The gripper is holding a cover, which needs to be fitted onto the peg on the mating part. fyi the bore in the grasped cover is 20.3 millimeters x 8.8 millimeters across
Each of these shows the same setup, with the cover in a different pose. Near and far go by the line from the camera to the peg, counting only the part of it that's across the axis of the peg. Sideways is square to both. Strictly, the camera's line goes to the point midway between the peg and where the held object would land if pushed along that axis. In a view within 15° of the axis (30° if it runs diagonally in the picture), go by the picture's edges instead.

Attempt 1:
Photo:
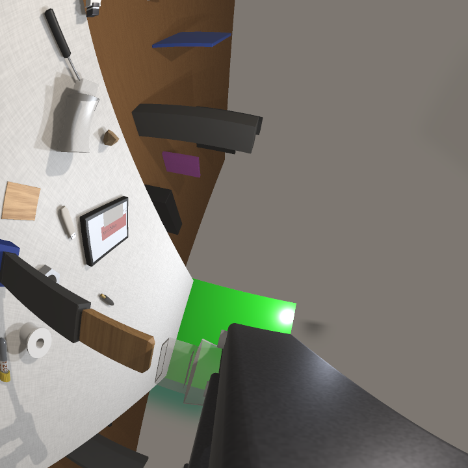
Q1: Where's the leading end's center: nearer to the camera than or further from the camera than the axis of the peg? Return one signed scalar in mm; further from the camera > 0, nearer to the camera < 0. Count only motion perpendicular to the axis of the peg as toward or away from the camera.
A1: 0
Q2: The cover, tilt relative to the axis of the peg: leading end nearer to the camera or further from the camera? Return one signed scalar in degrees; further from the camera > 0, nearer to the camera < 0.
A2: 0
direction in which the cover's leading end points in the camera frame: [-0.97, -0.25, 0.04]
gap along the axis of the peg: 6 mm

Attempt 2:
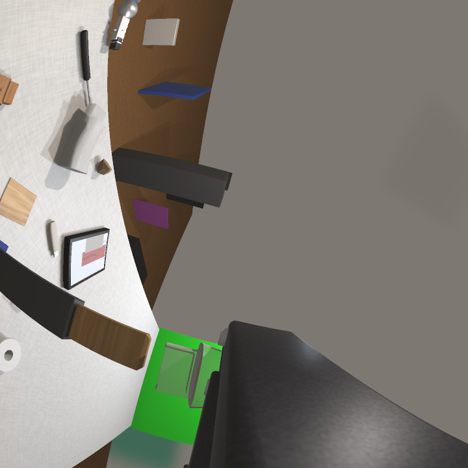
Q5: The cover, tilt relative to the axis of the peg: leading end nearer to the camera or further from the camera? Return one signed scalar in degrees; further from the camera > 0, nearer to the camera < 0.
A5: -4
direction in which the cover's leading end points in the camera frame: [-0.95, -0.28, -0.12]
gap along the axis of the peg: 9 mm

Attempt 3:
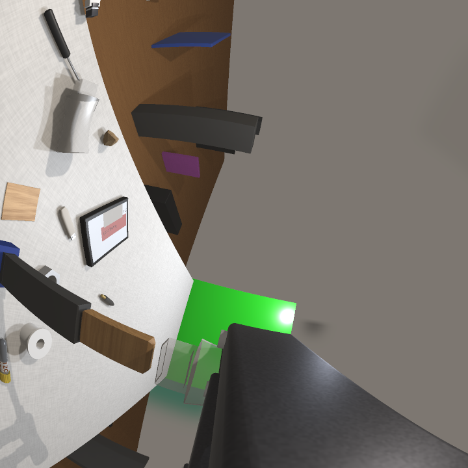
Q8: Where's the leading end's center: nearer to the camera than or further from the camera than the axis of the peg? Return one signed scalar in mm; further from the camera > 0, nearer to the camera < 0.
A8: 0
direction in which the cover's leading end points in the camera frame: [-0.97, -0.24, 0.04]
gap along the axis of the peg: 5 mm

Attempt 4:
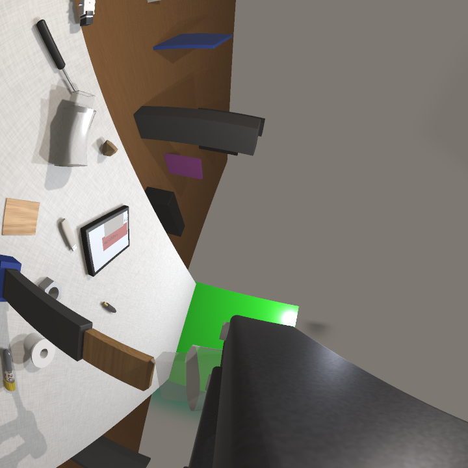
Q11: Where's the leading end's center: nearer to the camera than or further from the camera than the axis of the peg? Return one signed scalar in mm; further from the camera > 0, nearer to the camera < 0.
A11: -3
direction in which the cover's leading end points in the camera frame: [-1.00, 0.06, 0.00]
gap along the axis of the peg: 5 mm

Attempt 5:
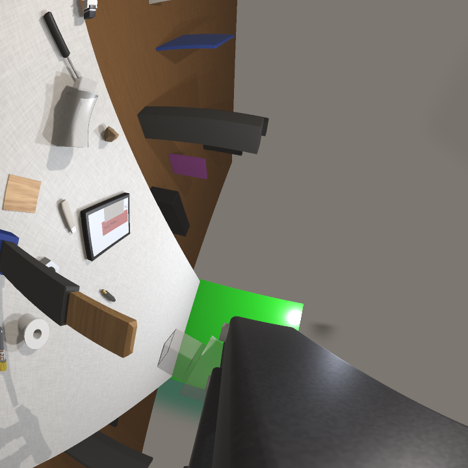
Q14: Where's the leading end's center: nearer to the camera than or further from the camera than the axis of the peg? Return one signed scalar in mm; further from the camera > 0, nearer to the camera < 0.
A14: 6
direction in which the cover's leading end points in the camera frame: [-0.89, -0.44, 0.13]
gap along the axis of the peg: 15 mm

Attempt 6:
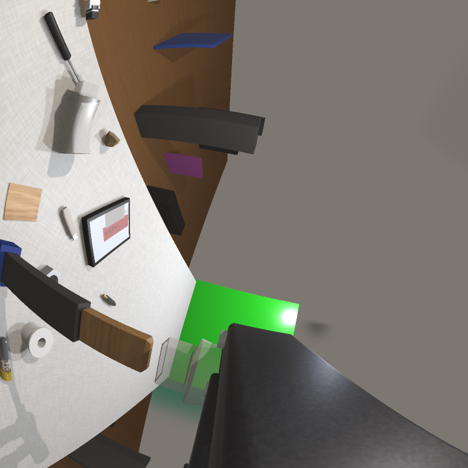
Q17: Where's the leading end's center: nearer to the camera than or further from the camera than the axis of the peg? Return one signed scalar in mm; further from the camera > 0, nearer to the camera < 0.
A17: 0
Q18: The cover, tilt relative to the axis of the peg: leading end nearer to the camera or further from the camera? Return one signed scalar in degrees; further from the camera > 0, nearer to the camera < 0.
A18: 0
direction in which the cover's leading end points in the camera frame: [-0.97, -0.24, 0.06]
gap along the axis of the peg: 6 mm

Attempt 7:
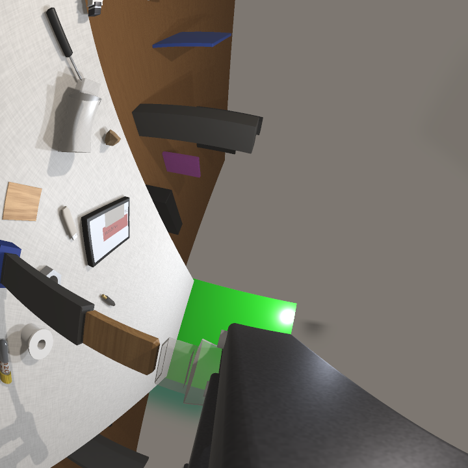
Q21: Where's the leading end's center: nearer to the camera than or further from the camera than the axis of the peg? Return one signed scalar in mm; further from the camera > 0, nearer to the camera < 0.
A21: 0
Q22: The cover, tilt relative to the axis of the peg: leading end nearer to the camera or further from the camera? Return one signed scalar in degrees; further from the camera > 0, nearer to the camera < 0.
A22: 0
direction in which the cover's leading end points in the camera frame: [-0.97, -0.25, 0.04]
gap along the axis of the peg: 3 mm

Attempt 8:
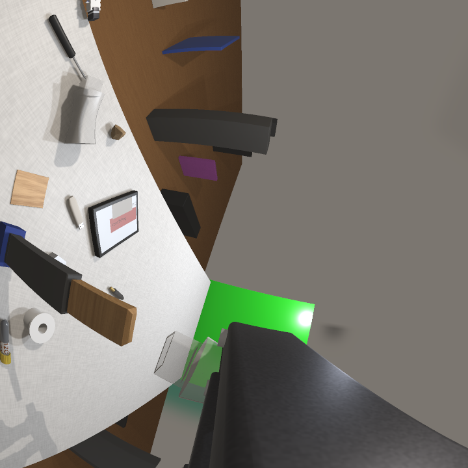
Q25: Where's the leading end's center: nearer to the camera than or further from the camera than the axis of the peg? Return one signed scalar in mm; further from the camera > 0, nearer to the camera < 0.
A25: 14
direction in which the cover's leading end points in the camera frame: [-0.92, -0.35, 0.15]
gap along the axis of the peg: 15 mm
